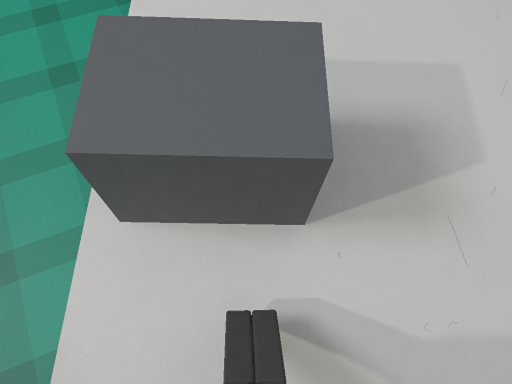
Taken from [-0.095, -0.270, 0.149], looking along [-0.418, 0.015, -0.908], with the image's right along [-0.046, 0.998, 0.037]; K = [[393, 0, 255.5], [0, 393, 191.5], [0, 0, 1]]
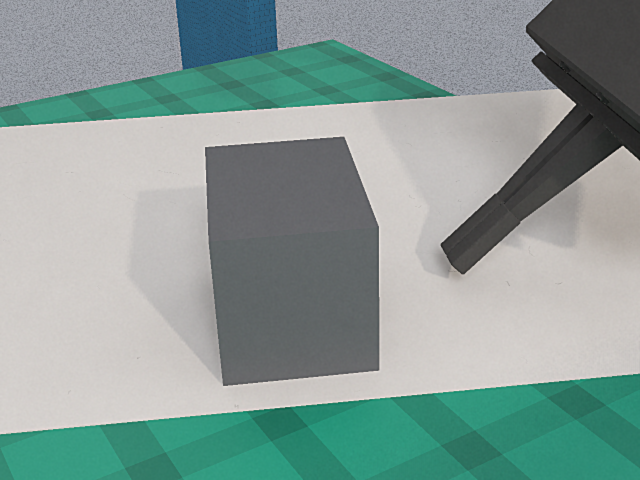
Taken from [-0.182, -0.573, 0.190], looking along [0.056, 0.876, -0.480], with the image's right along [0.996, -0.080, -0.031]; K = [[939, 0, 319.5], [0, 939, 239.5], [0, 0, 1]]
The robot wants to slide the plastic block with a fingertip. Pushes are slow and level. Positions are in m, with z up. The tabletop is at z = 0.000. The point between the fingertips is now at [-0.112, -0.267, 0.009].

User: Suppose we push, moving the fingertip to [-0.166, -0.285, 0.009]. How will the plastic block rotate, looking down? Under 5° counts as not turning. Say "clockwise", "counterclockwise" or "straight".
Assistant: straight
